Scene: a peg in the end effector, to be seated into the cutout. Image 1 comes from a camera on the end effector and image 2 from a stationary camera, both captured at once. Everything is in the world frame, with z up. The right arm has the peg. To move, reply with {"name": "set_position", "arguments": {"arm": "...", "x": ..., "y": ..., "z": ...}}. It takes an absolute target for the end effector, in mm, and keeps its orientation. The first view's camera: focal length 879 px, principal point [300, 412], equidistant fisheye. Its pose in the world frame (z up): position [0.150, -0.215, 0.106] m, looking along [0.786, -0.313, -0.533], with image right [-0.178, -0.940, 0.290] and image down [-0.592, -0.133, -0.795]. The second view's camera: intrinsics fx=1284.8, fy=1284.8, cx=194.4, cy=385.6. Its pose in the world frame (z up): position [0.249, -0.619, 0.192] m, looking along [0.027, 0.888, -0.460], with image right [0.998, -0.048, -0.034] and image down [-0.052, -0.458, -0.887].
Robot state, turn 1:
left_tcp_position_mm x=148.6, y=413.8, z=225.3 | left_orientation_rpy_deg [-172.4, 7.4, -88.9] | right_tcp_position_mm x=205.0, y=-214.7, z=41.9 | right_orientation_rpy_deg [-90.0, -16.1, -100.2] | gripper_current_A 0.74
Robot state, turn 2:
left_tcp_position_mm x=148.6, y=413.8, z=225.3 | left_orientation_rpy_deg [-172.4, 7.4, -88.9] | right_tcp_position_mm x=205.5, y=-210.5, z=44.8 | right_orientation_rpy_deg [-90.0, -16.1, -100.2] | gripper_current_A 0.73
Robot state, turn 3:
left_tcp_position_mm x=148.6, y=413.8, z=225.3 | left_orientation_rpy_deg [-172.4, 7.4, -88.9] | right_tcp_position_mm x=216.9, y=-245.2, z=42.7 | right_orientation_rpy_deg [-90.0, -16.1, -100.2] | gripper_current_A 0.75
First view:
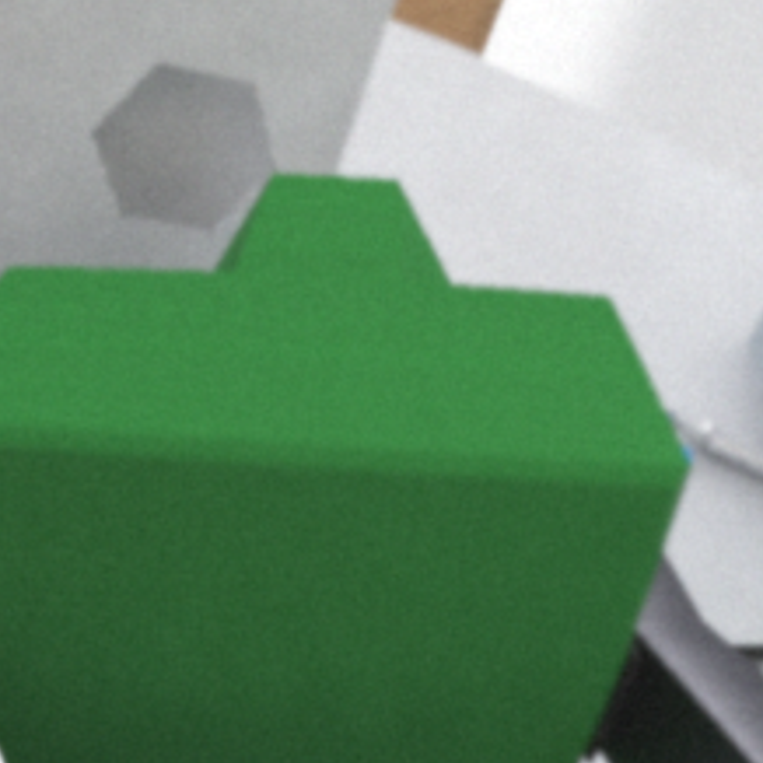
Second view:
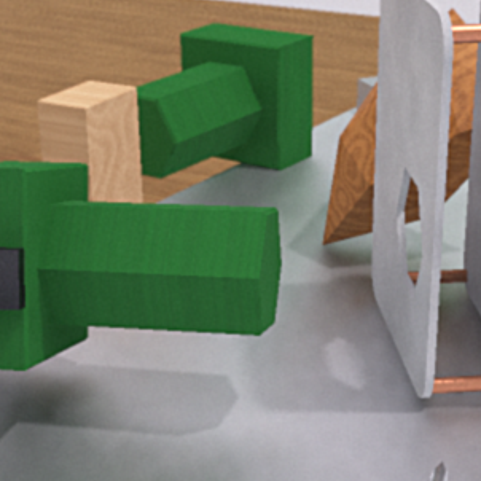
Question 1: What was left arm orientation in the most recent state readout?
[-172.4, 7.4, -88.9]

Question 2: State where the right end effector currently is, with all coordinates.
x=216.9, y=-245.2, z=42.7

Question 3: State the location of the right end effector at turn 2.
x=205.5, y=-210.5, z=44.8
